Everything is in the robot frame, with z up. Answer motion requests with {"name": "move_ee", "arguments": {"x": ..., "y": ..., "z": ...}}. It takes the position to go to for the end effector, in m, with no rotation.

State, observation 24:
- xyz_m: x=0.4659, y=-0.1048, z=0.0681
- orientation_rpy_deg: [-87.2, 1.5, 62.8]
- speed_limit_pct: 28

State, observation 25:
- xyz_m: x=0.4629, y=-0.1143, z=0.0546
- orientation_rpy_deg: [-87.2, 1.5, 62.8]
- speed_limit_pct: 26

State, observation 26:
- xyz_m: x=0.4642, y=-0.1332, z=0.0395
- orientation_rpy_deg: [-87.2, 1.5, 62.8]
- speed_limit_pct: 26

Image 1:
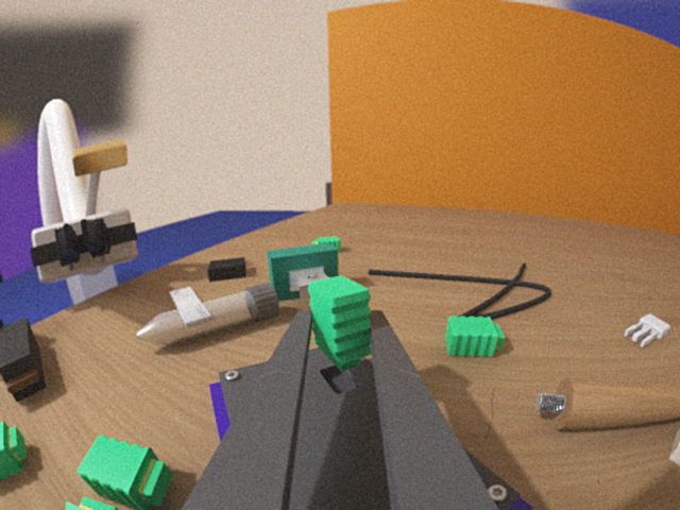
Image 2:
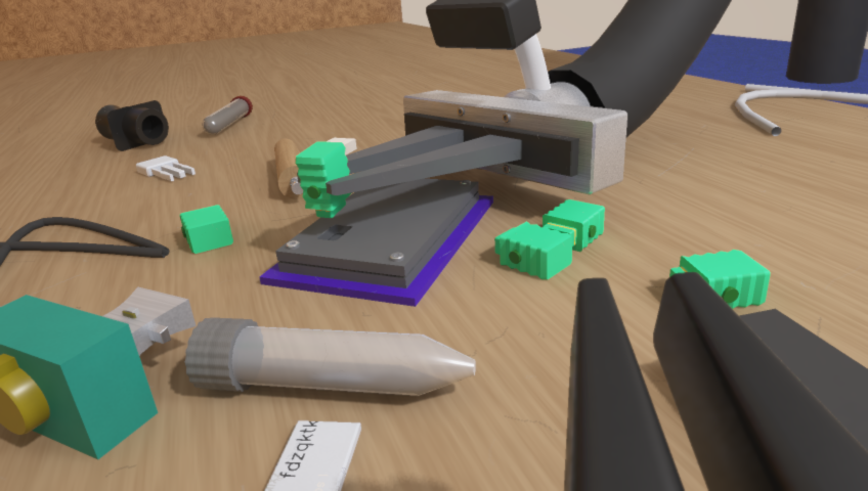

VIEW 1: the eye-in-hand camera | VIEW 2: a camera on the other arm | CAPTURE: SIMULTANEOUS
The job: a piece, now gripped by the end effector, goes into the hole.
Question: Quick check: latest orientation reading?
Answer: [-87.2, 1.5, 62.8]
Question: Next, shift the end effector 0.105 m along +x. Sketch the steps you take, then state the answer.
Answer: Now at x=0.4642, y=-0.1332, z=0.0395
Move by x=0.1050, y=0.0000, z=0.0000
x: 0.4642 + 0.1050 = 0.5692
y: -0.1332 + 0.0000 = -0.1332
z: 0.0395 + 0.0000 = 0.0395
Final answer: {"name": "move_ee", "arguments": {"x": 0.5692, "y": -0.1332, "z": 0.0395}}
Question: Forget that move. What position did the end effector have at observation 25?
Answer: x=0.4629, y=-0.1143, z=0.0546
